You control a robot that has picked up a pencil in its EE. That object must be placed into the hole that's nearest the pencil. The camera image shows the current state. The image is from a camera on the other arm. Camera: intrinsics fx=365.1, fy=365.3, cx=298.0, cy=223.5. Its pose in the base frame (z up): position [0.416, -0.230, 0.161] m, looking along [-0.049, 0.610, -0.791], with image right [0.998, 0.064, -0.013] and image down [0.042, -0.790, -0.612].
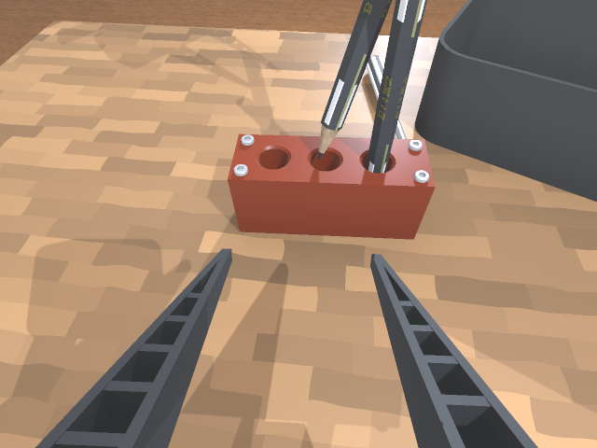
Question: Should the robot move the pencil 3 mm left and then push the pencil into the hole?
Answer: Not yet. That move goes the wrong way. Tilt the pencil's tail end 16° left and 13° closer to the camera, pivoting on its bottom. Move the pencil 3 mm right. Then push it straight in.
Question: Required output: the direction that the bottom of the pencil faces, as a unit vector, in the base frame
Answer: [-0.28, -0.22, -0.94]
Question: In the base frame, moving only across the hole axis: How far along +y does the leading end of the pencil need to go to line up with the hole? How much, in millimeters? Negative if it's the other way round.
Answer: 1
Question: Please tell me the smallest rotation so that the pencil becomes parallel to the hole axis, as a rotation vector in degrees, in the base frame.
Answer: [13, -16, 0]
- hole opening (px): (325, 158)
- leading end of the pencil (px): (318, 159)
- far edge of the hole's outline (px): (325, 148)
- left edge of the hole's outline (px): (309, 158)
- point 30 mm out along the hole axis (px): (328, 104)
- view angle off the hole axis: 48°
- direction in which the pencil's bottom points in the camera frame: [-0.28, 0.73, 0.62]
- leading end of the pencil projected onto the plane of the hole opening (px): (318, 160)
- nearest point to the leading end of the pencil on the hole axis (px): (325, 158)
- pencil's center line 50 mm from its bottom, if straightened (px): (322, 58)
